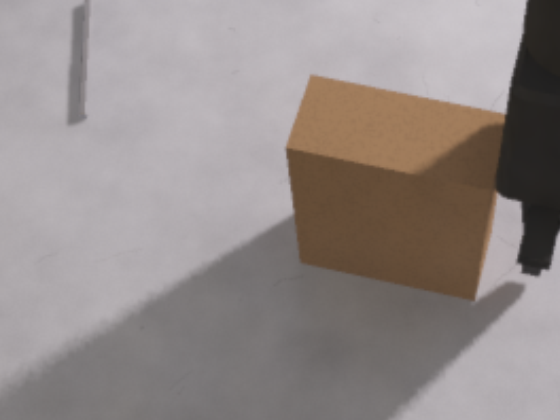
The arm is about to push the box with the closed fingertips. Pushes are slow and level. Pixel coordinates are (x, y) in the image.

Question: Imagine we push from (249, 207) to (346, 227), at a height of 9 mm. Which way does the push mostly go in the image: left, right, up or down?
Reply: right

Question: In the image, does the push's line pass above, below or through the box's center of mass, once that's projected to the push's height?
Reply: Through it

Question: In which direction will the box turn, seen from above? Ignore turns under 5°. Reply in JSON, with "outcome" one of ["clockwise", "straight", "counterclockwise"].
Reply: {"outcome": "straight"}
